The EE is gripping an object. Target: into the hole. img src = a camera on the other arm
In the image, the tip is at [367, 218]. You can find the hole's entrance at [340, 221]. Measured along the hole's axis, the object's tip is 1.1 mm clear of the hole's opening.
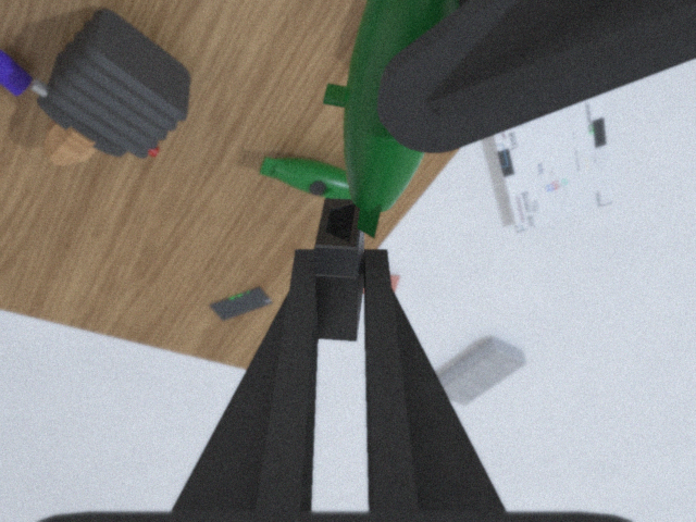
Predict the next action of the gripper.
Tilt the object's back end 8 degrees left and 9 degrees away from the camera, pivoting on its tip. Shift the object 5.2 mm left and 0.6 mm away from the camera. Then slide it straight in.
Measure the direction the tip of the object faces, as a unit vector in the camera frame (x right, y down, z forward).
[-0.13, 0.66, 0.74]
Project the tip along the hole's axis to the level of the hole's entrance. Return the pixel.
[367, 223]
